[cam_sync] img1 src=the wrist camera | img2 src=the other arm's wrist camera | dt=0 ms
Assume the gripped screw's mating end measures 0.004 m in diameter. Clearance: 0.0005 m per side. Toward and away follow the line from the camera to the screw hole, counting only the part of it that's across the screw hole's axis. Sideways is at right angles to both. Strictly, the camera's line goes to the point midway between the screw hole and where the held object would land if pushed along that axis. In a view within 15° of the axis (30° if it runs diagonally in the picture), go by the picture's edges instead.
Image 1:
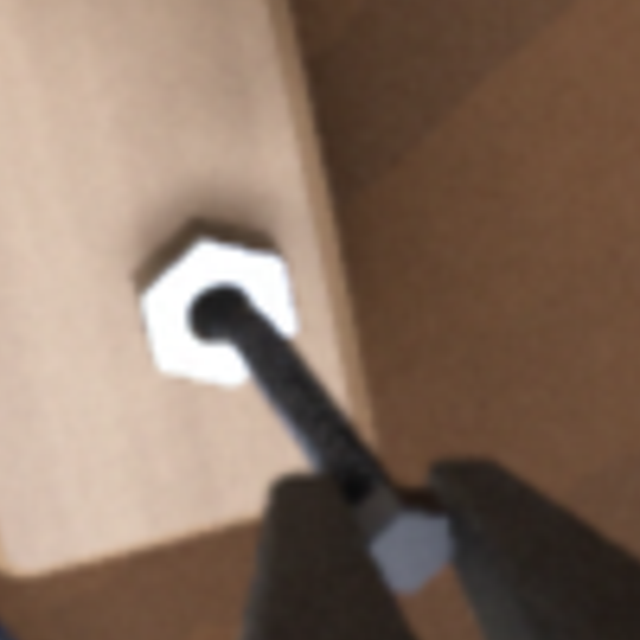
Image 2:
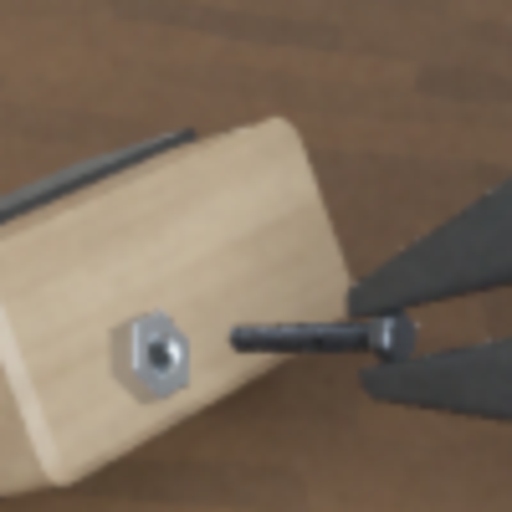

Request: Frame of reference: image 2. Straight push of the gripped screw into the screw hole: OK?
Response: No. Swing the gripped screw's tail end 9° toward the top of the picture and 3° to the far side, pivoting on its tip. Move the gripped screw 4 mm to the near side. Then guide it straight in.
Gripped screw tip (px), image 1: [249, 329]
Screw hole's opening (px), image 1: [220, 314]
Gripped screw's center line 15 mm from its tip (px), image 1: [325, 435]
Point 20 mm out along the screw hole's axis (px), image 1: [272, 443]
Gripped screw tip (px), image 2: [237, 338]
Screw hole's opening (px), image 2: [163, 354]
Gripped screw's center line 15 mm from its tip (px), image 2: [319, 337]
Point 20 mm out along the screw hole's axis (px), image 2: [270, 329]
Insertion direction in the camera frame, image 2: [-0.74, 0.16, 0.65]
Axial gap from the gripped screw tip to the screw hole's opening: 10 mm
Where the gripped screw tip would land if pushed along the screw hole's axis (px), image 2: [182, 351]
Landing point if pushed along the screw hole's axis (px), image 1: [223, 267]
